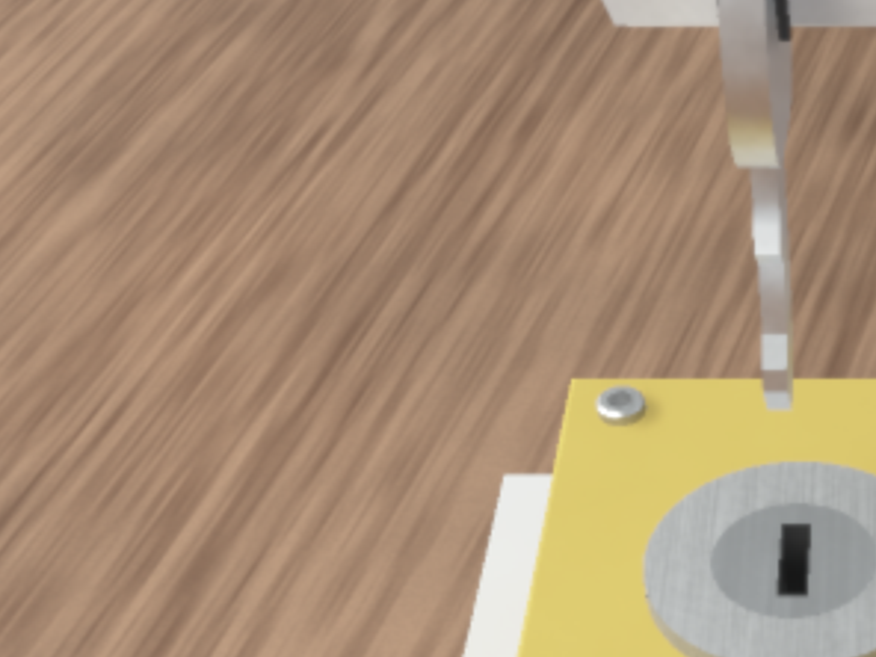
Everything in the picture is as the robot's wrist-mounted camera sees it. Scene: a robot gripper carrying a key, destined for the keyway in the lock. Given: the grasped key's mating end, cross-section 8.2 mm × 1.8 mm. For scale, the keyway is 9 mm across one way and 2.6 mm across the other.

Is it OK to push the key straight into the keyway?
Not yet. Swing the key's rear end 10 degrees to the near side, pivoting on its leading end. Then guide it straight in.
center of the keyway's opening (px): (794, 559)
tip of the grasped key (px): (780, 402)
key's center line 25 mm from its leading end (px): (762, 71)
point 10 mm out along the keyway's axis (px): (787, 467)
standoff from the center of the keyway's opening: 16 mm
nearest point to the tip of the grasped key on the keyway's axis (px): (782, 404)
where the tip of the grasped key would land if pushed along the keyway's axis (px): (792, 557)
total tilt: 10 degrees
